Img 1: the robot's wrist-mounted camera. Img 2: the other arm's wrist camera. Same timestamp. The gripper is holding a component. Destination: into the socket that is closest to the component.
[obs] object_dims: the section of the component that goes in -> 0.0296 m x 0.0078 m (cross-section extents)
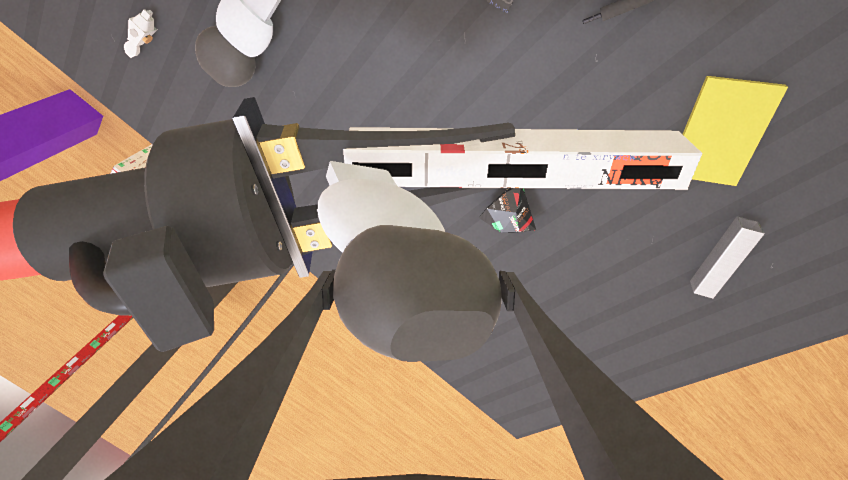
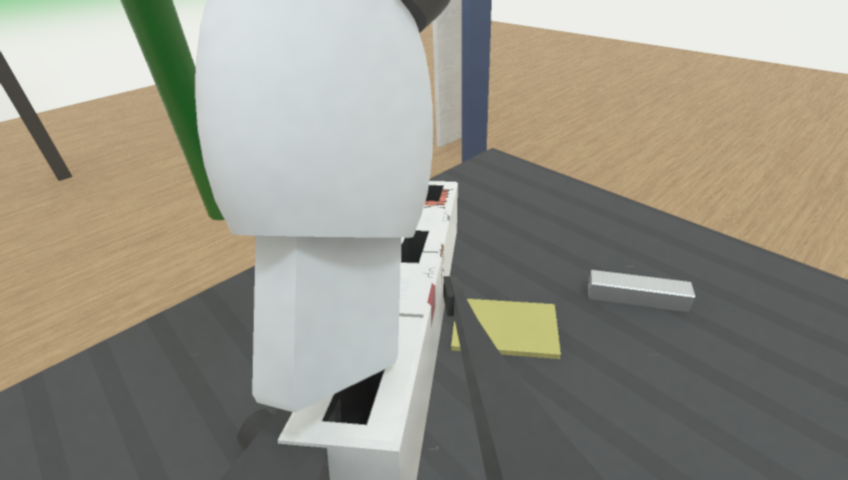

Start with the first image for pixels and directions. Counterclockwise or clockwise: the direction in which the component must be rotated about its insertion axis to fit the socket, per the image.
counterclockwise
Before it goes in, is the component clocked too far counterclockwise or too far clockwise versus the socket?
clockwise
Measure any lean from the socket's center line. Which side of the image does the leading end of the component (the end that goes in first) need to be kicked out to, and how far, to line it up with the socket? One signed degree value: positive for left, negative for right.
-20°
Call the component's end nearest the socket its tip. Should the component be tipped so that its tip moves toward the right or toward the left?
Its tip should move toward the right.
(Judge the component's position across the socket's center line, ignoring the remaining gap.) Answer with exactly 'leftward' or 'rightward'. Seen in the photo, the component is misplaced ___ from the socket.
leftward
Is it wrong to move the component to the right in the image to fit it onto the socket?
No
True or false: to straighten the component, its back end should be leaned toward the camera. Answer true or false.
false
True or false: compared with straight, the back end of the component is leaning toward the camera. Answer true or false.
true
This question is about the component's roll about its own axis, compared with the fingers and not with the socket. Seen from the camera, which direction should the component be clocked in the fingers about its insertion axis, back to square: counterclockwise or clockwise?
counterclockwise
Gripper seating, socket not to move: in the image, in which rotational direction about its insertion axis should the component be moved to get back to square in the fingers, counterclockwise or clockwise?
Counterclockwise
